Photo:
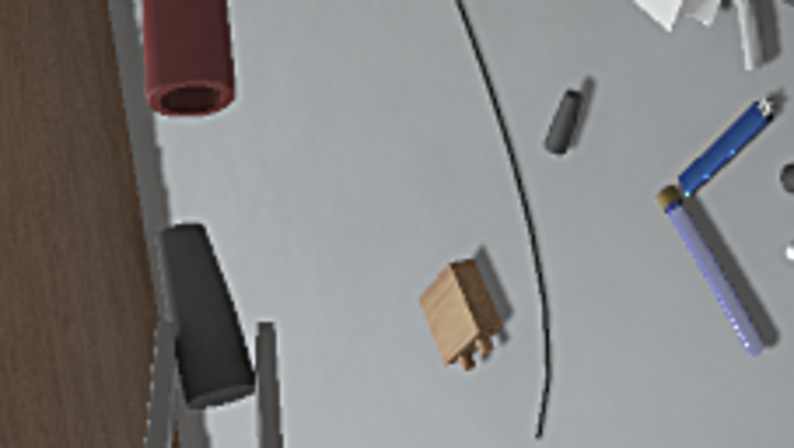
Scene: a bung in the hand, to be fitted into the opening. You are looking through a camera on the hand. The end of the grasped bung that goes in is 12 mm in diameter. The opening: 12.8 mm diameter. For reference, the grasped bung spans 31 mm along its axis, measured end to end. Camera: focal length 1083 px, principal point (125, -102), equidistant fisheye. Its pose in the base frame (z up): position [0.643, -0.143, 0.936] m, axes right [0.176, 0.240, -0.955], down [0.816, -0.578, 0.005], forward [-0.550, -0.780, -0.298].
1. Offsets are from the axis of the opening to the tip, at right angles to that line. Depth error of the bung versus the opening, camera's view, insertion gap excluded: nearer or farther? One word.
nearer
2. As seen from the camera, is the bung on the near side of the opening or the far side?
near
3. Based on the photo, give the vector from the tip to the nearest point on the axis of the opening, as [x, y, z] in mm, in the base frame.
[0.9, -6.6, -6.2]
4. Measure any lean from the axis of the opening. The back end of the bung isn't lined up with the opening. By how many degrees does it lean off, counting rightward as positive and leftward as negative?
+10°
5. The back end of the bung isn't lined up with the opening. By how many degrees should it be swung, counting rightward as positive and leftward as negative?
-10°
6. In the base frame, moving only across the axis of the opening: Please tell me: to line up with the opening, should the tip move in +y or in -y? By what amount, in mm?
6.6 mm -y
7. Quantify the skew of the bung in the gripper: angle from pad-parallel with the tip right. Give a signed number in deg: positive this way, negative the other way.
-14
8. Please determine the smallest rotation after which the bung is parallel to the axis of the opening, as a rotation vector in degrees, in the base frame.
[1, -8, -6]
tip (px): (180, 232)
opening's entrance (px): (191, 100)
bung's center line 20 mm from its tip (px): (207, 335)
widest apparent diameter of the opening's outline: 64 px
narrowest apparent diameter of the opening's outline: 27 px
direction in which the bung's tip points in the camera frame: [-0.21, -0.75, 0.63]
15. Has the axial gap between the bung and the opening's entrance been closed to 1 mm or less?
no
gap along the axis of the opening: 30.2 mm
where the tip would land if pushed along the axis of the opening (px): (170, 83)
